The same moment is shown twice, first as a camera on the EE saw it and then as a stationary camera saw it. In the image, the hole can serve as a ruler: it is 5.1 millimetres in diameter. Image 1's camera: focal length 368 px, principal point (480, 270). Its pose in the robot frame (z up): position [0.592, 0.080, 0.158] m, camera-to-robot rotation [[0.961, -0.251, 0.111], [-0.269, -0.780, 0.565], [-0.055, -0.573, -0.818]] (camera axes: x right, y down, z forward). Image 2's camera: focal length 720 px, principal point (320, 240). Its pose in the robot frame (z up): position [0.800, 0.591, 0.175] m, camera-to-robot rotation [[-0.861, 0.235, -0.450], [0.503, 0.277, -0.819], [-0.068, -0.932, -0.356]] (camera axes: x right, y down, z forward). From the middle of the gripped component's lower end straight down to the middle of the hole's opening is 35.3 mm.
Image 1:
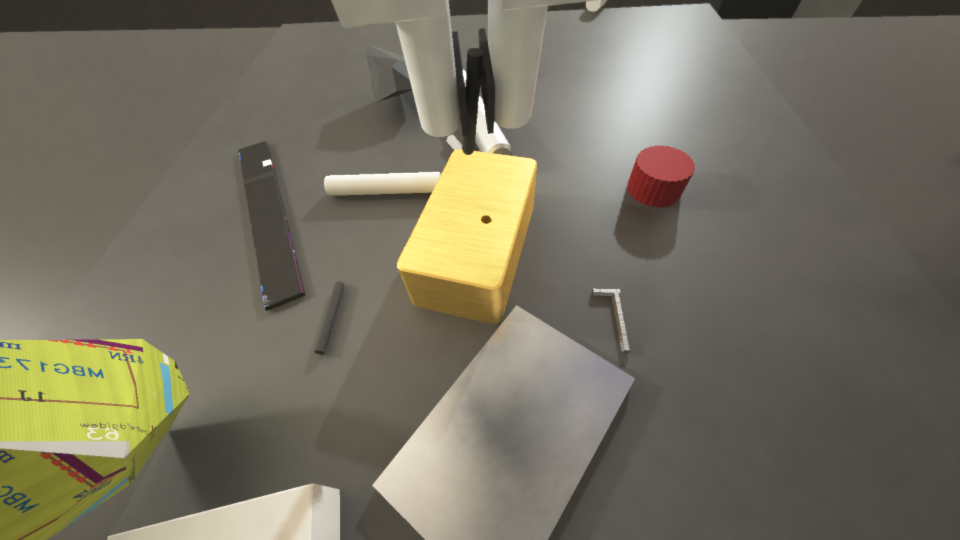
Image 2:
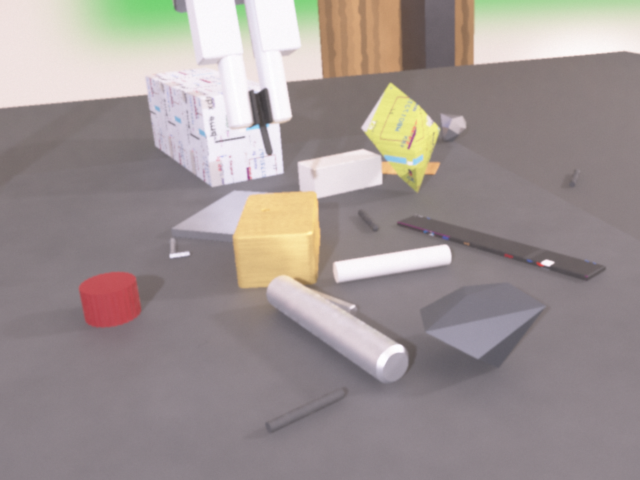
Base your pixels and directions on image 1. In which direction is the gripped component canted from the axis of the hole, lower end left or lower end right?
left
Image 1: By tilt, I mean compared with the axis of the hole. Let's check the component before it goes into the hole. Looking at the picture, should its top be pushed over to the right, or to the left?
Left
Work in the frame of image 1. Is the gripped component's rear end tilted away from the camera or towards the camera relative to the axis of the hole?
towards
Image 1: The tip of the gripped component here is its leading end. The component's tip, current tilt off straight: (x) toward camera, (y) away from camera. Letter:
y
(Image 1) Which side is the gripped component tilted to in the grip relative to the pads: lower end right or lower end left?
left
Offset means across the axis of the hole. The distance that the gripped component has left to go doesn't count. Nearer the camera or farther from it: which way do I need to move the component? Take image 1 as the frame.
Nearer the camera.
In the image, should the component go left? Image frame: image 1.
No
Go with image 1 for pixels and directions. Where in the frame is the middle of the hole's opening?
(486, 219)
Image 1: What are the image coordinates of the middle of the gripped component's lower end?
(467, 153)
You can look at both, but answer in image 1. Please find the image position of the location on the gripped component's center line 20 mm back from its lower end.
(471, 107)
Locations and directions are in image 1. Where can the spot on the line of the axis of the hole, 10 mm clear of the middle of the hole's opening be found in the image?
(485, 203)
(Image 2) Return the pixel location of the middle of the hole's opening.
(265, 209)
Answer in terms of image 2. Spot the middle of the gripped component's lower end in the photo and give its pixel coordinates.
(270, 155)
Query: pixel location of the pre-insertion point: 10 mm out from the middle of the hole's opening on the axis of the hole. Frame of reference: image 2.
(264, 194)
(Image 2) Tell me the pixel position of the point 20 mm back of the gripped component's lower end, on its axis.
(262, 123)
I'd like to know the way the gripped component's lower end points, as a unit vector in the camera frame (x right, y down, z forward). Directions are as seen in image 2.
[0.22, 0.92, 0.31]
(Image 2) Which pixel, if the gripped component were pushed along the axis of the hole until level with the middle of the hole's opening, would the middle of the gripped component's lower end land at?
(275, 209)
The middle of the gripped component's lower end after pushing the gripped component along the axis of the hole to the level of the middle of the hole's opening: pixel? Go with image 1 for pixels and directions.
(474, 216)
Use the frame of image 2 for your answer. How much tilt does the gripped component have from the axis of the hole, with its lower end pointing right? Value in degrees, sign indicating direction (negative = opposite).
9
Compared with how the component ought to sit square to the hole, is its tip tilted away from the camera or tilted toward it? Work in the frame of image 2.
Toward it
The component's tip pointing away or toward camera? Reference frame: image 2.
toward
